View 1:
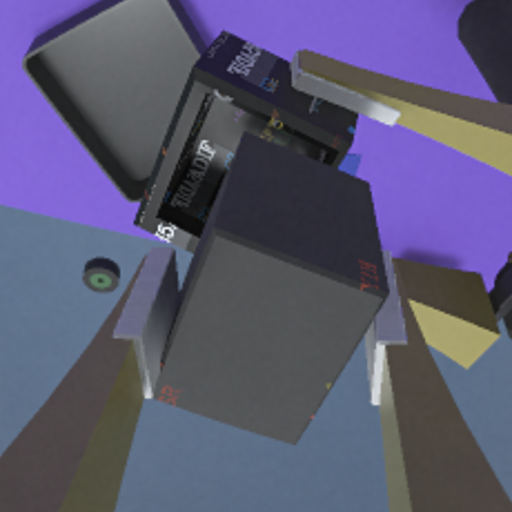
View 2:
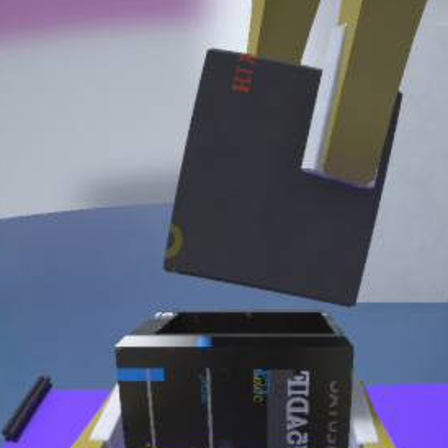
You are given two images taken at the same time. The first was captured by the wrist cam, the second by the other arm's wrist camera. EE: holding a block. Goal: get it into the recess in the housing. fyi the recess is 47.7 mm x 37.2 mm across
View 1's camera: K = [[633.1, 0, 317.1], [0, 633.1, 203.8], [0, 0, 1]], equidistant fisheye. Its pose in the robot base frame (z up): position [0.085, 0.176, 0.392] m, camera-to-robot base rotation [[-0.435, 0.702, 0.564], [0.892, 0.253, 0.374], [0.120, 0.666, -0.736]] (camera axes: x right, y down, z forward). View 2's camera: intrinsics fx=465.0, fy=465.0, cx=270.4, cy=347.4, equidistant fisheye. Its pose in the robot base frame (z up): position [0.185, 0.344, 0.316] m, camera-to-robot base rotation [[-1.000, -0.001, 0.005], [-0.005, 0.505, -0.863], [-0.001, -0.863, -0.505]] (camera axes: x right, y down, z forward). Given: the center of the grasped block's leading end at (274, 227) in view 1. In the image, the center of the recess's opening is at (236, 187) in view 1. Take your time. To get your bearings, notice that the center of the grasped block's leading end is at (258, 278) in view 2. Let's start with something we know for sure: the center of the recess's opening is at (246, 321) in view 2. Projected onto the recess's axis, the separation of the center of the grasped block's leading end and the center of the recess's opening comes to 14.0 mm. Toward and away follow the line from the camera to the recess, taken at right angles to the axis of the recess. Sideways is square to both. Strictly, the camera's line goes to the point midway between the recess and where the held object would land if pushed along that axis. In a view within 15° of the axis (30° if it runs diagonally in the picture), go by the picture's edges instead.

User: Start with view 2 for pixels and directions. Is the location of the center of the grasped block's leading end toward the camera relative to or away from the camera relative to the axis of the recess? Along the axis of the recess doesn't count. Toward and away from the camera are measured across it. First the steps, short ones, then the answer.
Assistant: View 2: leading end at (258, 278), recess at (246, 321)
View 1: leading end at (274, 227), recess at (236, 187)
Let g be the gap along the axis, d the offset away from view 2's camera, and s the offset to the right in view 2
s ≈ 3.3 mm
In view 2 it looks 11.4 mm out along the axis: 0.98 g + 0.18 d = 11.4
In view 1 it looks 13.5 mm across the axis (right is positive): -1.0 d - 0.02 s = 13.5
Solving: g = 14.1 mm, d = -13.6 mm
So: Toward
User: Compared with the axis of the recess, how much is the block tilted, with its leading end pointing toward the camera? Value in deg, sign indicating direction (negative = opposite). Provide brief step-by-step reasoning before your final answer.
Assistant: If it were straight, the block would be seen about 85° from end-on
It's seen about 81° from end-on
Its tail end leans 85 - 81 = 4° toward the camera, so its leading end points away from the camera
So: -4
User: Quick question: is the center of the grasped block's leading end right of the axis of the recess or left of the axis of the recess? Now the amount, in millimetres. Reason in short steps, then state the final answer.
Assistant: Leading end at (258, 278), recess at (246, 321)
Gap along the axis ≈ 14.0 mm
Pushed straight in, it lands at (258, 330)
Its miss has a component of 11.9 px right
Scale that way ≈ 3.55 px/mm
Offset = 11.9 / 3.55 = 3.4 mm
So: Right, 3.4 mm
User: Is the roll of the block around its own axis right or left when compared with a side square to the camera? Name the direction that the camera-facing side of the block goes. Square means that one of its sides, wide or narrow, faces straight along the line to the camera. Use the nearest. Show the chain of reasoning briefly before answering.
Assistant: Across its leading end, its midline runs from (178, 262) to (337, 294)
Square to the camera, that would run from (178, 262) to (338, 294)
So it's rolled about 2° right
So: Right
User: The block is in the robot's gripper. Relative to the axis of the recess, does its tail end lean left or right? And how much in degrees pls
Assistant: Right, 12°
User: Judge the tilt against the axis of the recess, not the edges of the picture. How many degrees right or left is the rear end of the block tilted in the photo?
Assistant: 12° right.
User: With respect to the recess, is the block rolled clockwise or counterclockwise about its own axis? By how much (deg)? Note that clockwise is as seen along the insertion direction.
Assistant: Counterclockwise, 3°
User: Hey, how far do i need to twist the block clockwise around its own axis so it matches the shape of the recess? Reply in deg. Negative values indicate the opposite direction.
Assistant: 3
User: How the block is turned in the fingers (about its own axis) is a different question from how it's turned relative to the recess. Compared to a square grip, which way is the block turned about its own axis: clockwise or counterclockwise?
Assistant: Clockwise
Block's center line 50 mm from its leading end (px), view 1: (259, 344)
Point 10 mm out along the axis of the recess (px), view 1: (227, 207)
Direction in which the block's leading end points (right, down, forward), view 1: [0.00, -0.43, 0.90]
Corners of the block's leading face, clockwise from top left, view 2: (167, 271), (186, 256), (328, 284), (349, 307)
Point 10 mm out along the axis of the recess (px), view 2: (246, 288)
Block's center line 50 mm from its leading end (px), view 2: (298, 93)
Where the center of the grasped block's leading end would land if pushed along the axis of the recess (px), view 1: (284, 198)
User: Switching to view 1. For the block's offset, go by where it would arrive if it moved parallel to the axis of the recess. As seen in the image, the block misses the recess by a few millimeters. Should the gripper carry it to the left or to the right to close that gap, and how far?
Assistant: To the left, 13.7 mm
